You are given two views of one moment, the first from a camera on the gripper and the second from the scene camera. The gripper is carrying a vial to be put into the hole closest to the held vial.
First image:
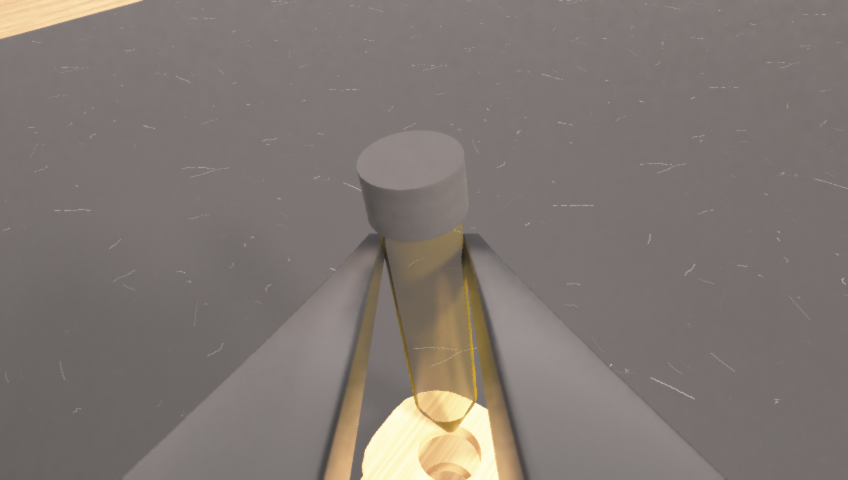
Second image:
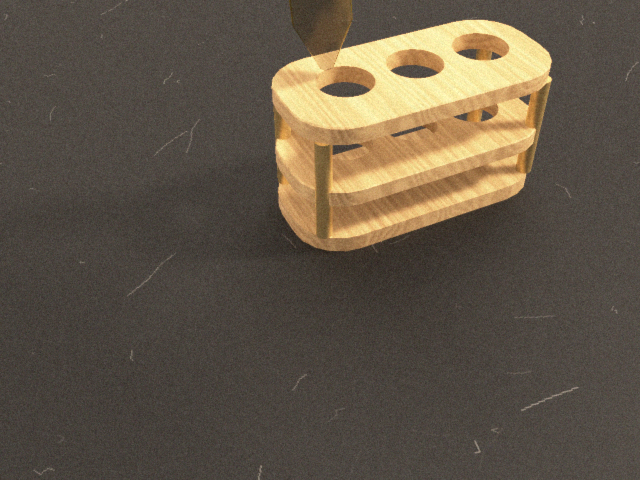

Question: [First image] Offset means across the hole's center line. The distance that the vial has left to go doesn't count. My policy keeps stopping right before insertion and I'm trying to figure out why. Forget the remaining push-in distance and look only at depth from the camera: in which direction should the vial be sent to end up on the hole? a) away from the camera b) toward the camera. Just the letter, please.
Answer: b
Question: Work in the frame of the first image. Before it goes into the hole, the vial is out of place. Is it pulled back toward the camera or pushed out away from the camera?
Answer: Pushed out
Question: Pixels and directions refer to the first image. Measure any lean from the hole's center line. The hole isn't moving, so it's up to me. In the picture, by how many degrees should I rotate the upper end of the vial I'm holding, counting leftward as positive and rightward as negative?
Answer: -7°
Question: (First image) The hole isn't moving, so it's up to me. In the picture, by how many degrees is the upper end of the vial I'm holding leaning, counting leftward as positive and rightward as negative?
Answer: 7°
